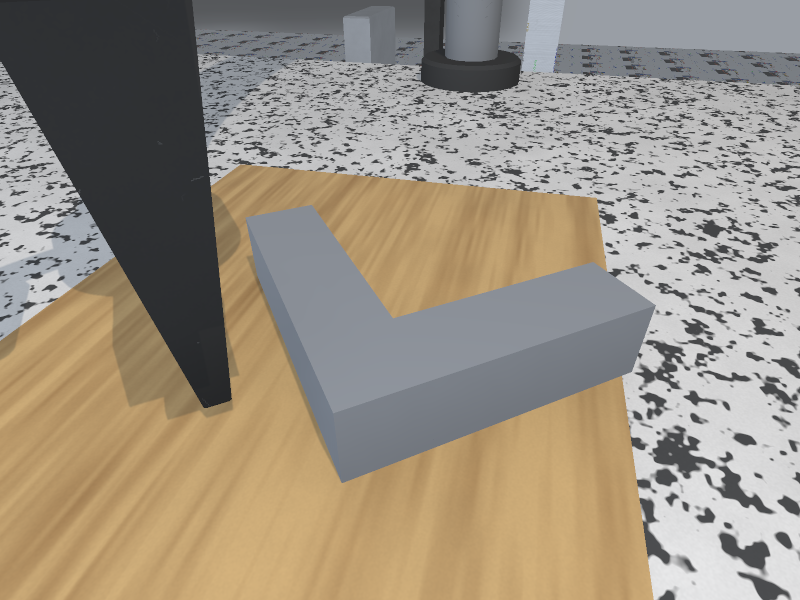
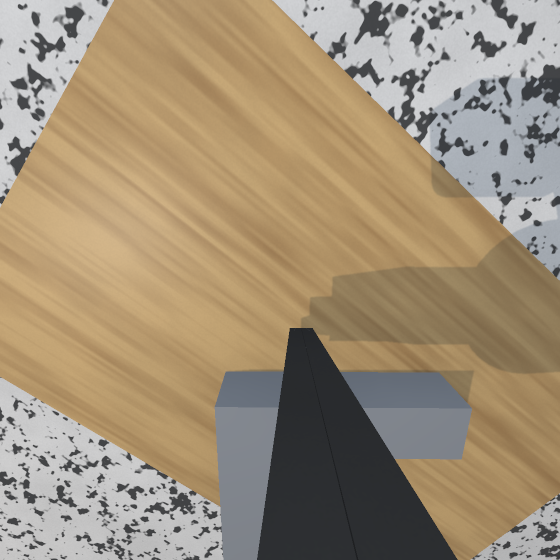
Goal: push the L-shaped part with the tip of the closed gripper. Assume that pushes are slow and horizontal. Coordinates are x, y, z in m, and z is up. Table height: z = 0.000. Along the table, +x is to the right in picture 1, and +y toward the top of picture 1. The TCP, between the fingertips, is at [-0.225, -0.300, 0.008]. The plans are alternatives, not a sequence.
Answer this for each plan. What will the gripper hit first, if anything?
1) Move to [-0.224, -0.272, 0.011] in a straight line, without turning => Nothing
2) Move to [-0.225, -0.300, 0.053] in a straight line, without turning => Nothing
